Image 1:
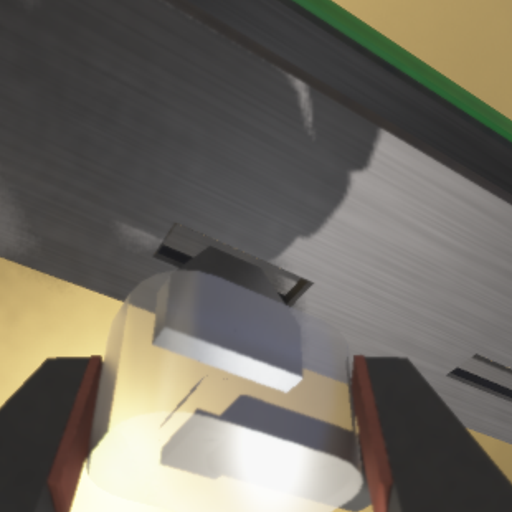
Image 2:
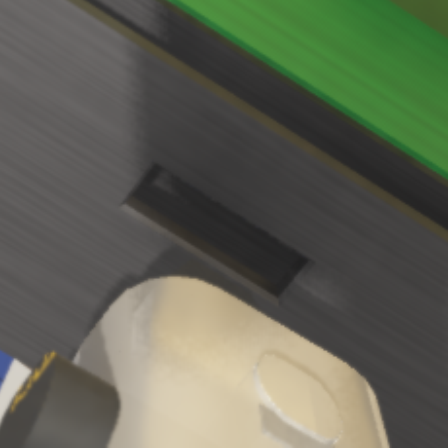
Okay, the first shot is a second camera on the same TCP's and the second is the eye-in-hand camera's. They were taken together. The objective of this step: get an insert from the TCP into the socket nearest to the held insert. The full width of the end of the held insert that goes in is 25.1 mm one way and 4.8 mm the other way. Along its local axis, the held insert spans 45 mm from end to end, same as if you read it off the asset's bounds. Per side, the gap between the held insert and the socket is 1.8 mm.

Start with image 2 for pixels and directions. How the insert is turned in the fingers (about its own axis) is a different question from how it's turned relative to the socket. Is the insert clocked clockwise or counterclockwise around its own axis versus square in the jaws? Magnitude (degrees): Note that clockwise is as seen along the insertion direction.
Clockwise, 31°

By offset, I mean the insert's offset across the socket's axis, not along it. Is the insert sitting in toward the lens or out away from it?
out

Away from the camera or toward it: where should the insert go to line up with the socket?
Toward it

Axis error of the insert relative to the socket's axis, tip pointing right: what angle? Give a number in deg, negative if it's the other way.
-1

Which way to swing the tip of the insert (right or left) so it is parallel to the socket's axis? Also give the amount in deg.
Right, 1°

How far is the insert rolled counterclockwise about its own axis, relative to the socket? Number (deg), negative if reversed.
0

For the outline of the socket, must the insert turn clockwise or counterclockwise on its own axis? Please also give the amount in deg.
0°
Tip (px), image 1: (232, 260)
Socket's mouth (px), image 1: (235, 270)
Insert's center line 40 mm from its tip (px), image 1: (227, 451)
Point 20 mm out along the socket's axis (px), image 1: (234, 352)
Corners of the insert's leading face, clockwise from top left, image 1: (209, 245), (260, 267), (254, 274), (204, 252)
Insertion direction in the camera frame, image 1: [-0.01, -0.81, 0.58]
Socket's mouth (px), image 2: (217, 235)
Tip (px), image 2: (217, 280)
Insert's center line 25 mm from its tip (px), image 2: (225, 432)
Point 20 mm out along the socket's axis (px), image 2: (221, 338)
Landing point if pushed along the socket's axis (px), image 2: (216, 266)
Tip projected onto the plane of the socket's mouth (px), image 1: (233, 248)

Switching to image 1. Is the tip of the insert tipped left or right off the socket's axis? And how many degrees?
Right, 1°

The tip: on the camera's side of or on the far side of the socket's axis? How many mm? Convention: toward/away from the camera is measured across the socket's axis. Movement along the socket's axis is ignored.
Camera's side, 5 mm
